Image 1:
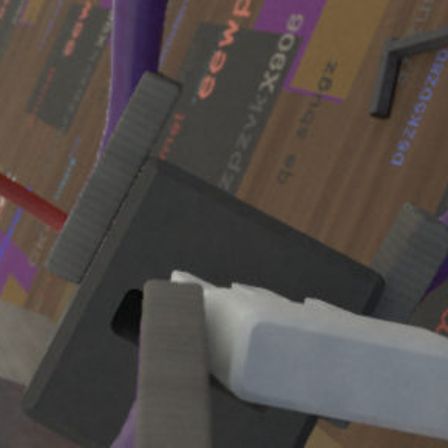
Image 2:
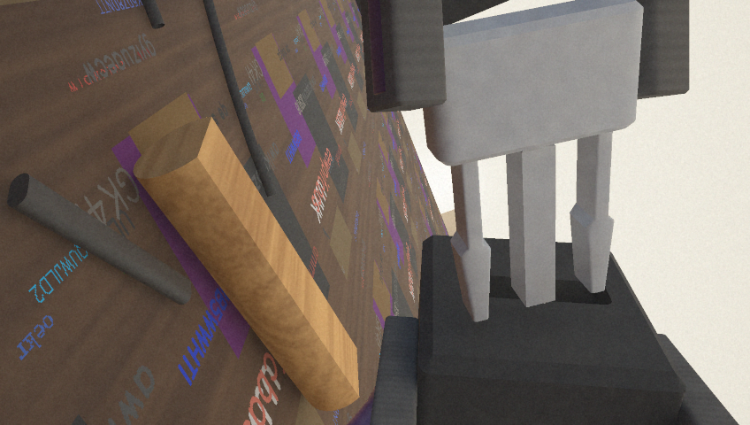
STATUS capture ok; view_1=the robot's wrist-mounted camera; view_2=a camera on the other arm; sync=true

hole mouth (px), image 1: (197, 350)
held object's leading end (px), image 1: (244, 306)
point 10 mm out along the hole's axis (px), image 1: (202, 363)
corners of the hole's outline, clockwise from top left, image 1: (130, 284), (289, 370), (265, 416), (106, 329)
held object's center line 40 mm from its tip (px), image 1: (354, 368)
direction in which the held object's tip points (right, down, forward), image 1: [-0.12, 0.06, 0.99]
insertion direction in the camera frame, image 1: [0.05, 0.07, 1.00]
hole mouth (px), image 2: (534, 288)
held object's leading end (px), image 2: (532, 295)
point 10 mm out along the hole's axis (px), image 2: (542, 240)
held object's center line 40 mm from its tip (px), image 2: (527, 55)
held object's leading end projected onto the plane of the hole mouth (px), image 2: (529, 317)
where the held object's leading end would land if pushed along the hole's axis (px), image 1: (240, 301)
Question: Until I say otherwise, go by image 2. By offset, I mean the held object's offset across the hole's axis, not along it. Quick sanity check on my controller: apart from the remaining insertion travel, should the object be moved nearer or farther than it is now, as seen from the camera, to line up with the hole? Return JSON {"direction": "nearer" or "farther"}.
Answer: {"direction": "farther"}
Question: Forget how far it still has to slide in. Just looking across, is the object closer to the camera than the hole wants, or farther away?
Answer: closer
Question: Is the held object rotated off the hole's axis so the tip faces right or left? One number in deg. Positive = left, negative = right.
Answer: -7.9
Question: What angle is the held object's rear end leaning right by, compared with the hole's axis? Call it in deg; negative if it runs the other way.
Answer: -7.9
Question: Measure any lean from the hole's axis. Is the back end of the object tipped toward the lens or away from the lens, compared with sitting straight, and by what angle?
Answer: Toward the lens, 5.9°
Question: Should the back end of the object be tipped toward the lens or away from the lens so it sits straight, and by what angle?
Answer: Away from the lens, 5.9°
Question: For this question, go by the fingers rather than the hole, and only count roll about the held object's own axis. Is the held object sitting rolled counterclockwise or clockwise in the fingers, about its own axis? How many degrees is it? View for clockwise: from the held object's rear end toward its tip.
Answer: clockwise, 8.6°
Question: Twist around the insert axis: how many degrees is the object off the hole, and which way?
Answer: 15.8°, counterclockwise
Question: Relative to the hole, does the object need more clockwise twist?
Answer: Yes.
